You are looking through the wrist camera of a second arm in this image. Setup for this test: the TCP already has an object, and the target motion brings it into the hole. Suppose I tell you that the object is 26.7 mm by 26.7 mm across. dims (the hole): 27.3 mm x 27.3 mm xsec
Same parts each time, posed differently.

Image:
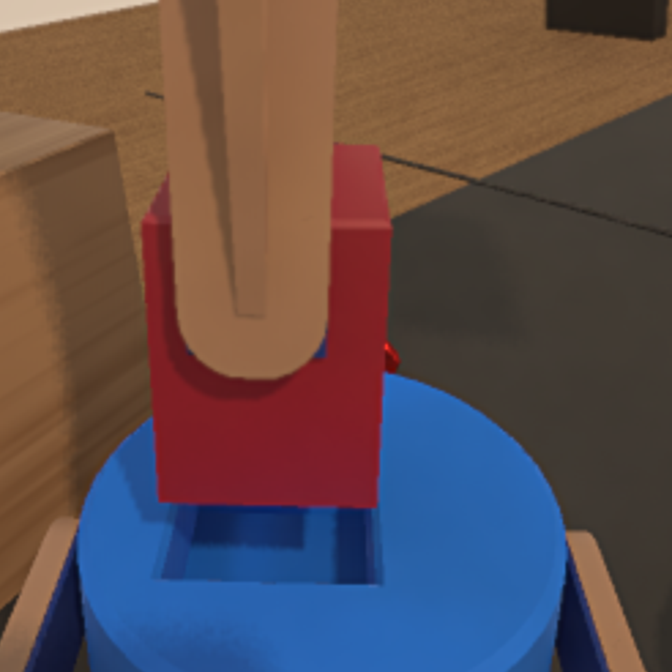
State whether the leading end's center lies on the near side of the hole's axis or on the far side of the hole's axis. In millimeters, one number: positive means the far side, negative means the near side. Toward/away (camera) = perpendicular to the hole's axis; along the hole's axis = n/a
0.0
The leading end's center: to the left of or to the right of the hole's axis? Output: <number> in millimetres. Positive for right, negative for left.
0.0
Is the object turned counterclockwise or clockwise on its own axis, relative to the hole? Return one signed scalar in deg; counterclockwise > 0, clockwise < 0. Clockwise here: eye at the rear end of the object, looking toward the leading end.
0
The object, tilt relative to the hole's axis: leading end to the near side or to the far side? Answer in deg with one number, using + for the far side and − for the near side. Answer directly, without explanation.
0
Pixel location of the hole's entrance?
(275, 499)
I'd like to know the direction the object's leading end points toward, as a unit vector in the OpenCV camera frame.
[-0.02, 0.94, 0.35]

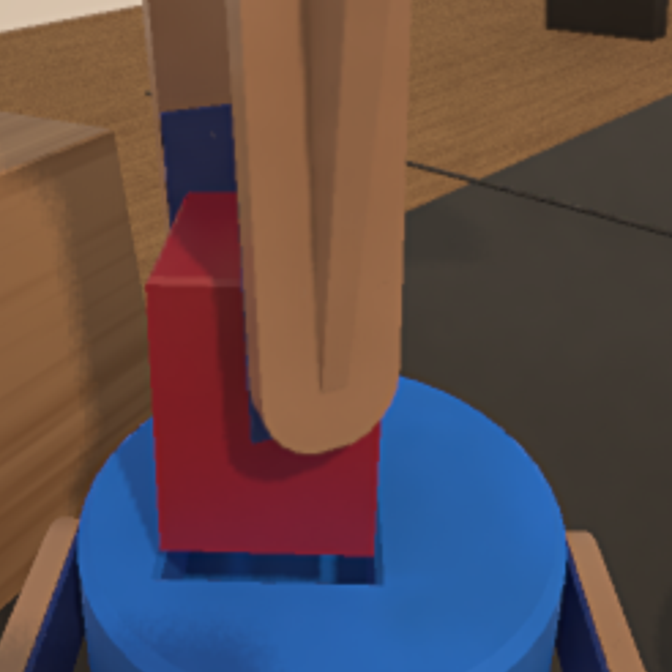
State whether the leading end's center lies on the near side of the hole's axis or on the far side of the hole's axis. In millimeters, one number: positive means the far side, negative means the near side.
0.0
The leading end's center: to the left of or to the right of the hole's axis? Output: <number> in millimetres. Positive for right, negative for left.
-0.2
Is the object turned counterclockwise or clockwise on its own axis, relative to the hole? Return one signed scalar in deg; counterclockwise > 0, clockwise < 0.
0
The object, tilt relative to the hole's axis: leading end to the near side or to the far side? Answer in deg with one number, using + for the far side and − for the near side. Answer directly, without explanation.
0
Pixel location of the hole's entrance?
(275, 499)
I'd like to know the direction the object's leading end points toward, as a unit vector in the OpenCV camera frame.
[-0.02, 0.94, 0.35]

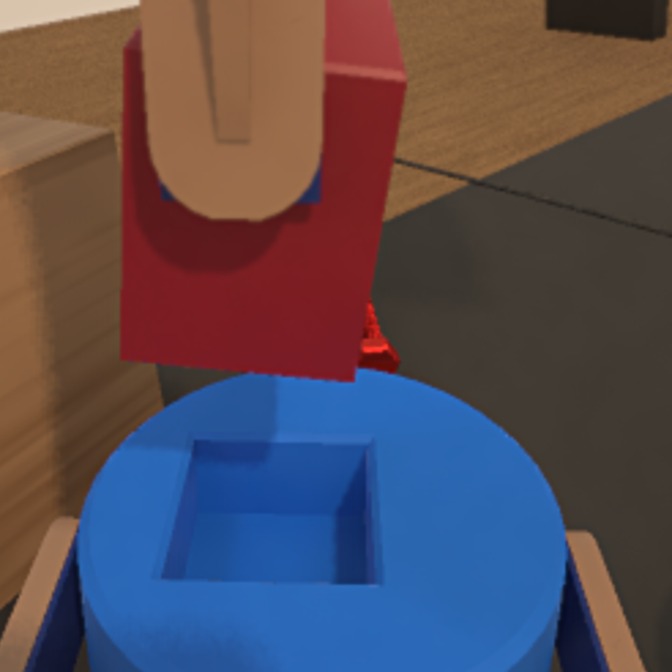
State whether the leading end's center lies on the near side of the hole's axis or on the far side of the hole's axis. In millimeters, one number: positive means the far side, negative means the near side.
+0.3
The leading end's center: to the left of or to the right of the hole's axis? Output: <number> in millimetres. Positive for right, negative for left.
-3.4
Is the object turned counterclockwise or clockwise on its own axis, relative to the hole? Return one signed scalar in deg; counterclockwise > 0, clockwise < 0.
+1
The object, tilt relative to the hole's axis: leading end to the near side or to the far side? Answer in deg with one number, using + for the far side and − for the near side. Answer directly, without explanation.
+8
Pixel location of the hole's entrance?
(275, 499)
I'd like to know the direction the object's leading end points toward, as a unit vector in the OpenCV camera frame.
[-0.12, 0.88, 0.46]

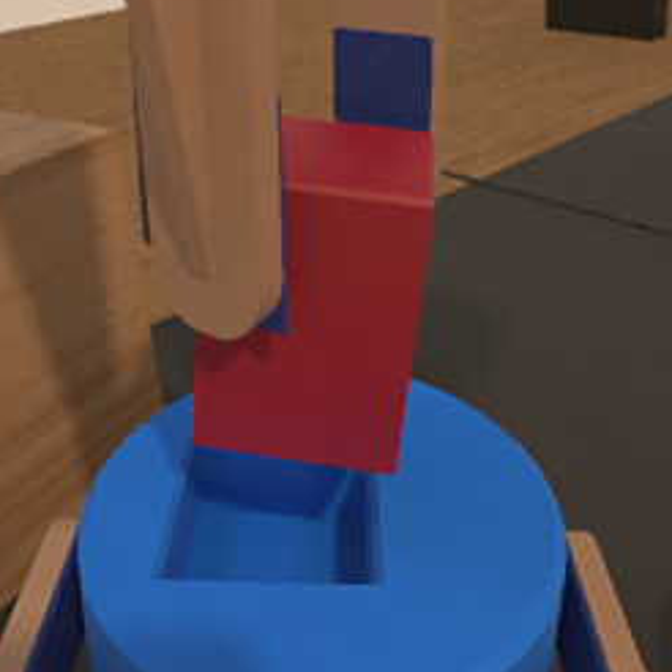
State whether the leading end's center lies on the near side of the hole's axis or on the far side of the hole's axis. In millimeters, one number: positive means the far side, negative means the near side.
+6.7
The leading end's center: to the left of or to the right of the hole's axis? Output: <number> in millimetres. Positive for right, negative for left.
+4.5
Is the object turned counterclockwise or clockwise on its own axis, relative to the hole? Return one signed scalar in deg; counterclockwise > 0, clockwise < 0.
-7
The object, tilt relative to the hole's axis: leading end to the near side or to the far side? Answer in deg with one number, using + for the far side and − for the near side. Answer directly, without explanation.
0
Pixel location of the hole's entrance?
(275, 499)
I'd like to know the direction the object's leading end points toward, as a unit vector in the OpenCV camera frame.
[-0.09, 0.93, 0.35]

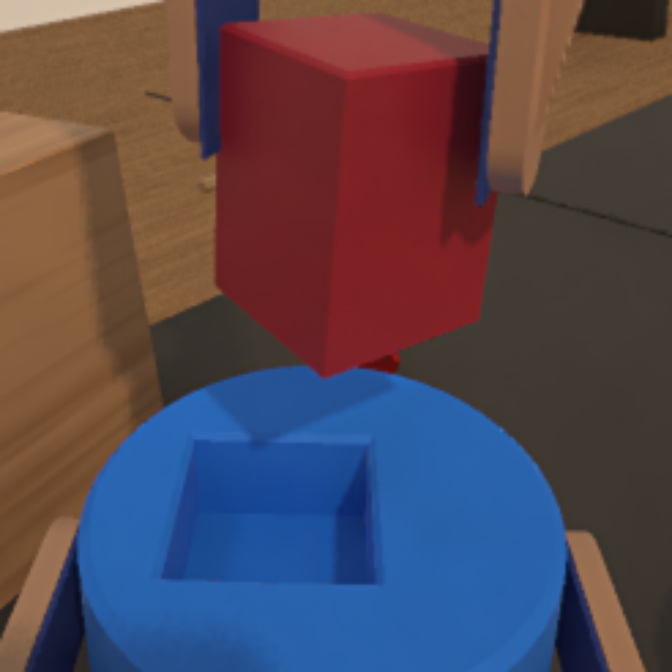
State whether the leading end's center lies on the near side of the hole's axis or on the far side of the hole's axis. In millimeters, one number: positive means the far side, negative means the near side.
+9.6
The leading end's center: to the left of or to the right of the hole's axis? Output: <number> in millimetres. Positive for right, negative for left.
+9.2
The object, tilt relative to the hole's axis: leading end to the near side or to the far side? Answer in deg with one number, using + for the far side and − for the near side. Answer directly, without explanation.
+1
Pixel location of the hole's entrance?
(275, 499)
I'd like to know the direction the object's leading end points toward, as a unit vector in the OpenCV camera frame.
[-0.07, 0.93, 0.36]

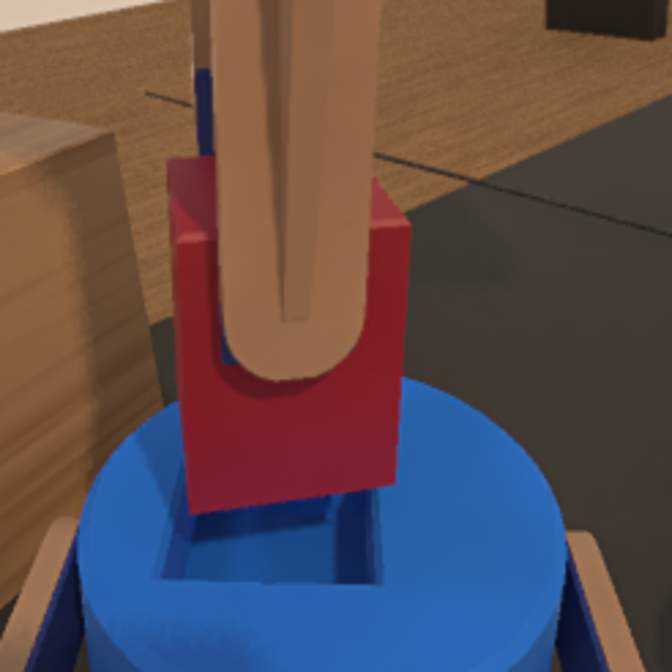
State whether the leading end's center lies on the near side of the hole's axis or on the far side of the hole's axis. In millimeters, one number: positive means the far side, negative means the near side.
+3.8
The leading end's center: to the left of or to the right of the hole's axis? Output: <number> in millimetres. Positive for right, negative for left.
+0.4
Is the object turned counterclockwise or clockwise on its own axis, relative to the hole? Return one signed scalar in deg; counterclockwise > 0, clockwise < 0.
+13
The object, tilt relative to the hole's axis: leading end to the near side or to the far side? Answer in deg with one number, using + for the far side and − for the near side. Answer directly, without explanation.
0
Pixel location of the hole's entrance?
(275, 499)
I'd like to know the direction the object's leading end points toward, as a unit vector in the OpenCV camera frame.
[-0.02, 0.94, 0.35]

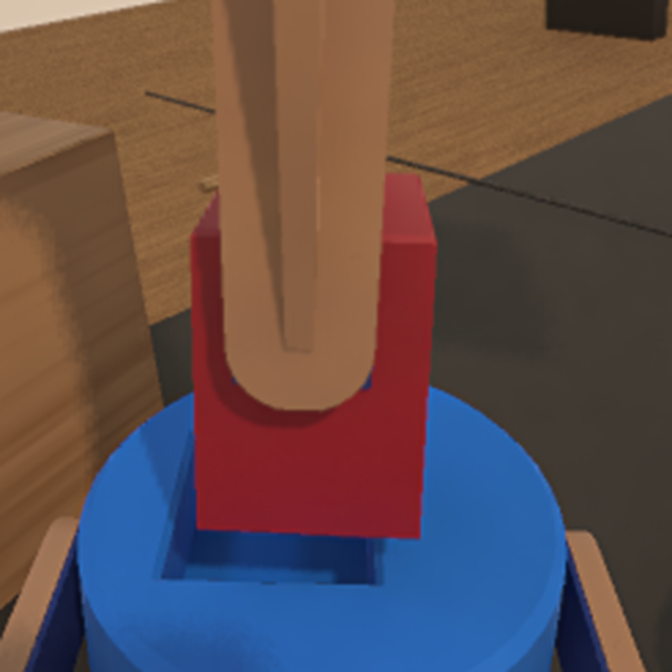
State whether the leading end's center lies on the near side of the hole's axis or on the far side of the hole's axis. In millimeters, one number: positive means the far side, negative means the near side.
-3.0
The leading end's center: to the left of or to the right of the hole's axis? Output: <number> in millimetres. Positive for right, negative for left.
+5.3
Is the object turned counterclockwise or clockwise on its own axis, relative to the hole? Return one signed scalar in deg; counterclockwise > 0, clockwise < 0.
-2
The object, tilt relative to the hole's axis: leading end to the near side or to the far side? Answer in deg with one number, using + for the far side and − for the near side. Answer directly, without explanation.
-5
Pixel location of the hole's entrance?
(275, 499)
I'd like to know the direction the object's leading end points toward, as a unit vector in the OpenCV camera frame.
[-0.02, 0.96, 0.26]

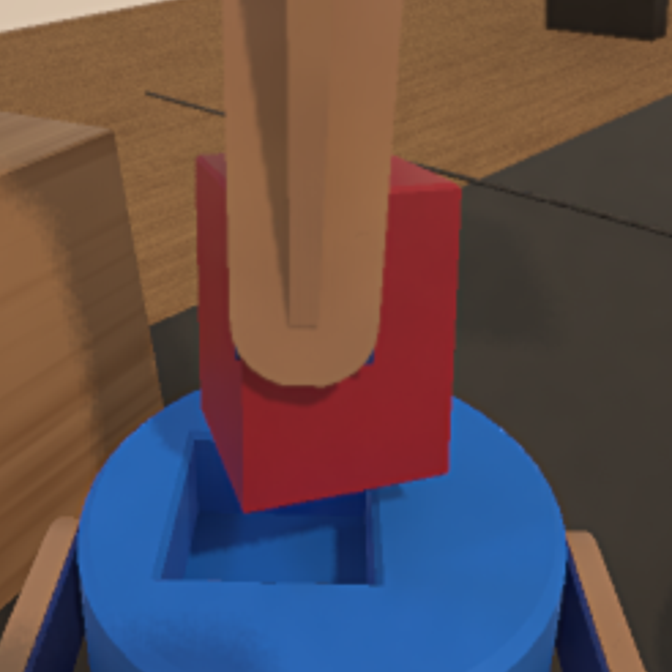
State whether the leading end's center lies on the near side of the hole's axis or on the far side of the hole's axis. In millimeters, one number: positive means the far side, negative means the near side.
-0.2
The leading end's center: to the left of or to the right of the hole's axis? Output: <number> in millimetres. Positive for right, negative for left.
+5.6
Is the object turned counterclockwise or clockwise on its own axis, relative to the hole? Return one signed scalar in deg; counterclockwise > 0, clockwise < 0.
+20
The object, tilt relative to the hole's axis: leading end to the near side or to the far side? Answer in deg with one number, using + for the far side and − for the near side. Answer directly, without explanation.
-8
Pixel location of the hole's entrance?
(275, 499)
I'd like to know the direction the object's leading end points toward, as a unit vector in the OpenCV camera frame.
[-0.01, 0.98, 0.21]
